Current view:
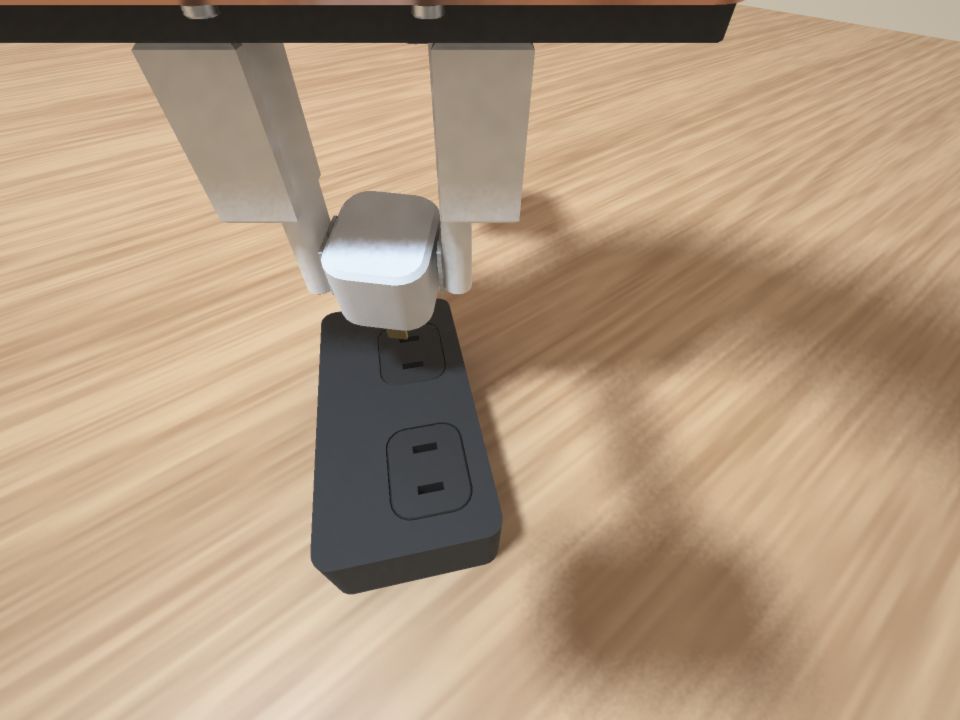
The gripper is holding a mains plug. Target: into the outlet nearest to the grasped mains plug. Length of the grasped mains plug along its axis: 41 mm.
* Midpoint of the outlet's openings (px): (410, 351)
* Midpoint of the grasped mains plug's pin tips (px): (402, 321)
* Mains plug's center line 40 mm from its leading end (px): (382, 232)
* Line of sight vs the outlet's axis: 43°
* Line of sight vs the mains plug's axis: 36°
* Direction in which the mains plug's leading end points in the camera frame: [-0.02, 0.49, 0.87]
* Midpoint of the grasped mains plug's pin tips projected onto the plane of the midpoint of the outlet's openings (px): (406, 343)
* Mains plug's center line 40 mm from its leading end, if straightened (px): (382, 214)

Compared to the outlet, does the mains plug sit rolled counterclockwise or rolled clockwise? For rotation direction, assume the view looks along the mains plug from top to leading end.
Clockwise

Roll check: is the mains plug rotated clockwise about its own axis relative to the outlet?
Yes

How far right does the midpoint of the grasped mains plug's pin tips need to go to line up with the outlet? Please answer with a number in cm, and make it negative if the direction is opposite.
0.10

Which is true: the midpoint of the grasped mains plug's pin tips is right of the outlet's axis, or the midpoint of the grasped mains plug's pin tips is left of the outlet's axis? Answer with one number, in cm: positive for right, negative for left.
-0.10

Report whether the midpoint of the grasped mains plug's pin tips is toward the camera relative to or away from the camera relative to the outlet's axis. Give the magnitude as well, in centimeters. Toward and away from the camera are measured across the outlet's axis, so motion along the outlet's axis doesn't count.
Away, 0.43 cm

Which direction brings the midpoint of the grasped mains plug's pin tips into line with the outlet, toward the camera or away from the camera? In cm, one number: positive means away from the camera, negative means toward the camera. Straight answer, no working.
-0.43

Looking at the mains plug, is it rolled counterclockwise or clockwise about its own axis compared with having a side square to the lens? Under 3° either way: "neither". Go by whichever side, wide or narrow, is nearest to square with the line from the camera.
Clockwise

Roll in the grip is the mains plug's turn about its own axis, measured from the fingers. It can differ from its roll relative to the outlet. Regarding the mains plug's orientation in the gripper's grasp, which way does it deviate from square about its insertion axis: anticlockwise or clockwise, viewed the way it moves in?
Clockwise

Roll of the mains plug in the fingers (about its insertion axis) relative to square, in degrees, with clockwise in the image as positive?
7°

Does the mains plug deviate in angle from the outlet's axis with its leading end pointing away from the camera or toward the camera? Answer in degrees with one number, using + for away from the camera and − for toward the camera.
11

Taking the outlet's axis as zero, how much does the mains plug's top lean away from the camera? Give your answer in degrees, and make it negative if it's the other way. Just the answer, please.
-11
